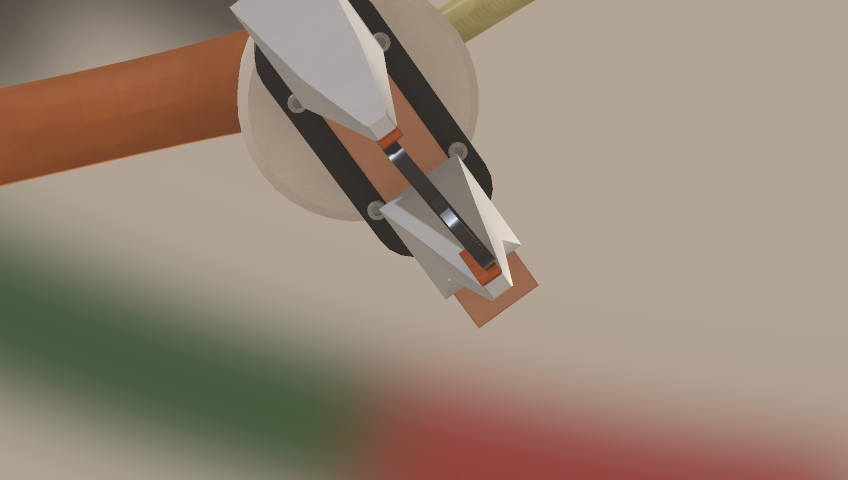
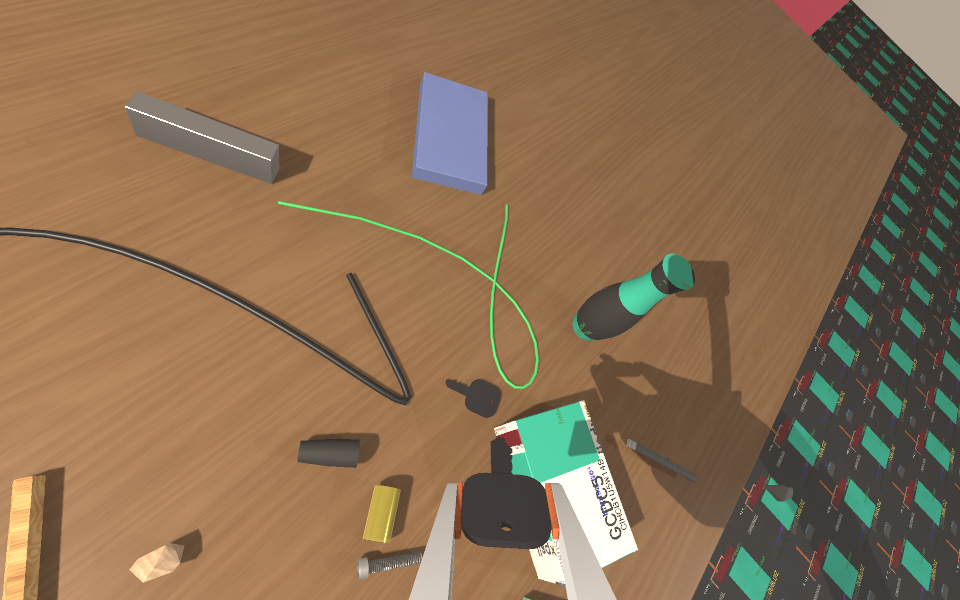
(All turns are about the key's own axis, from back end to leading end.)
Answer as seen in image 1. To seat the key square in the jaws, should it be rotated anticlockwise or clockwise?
Clockwise
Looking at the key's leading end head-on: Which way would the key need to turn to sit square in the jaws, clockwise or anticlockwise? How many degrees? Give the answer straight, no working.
4 degrees clockwise
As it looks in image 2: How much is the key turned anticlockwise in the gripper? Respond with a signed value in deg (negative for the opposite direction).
-4
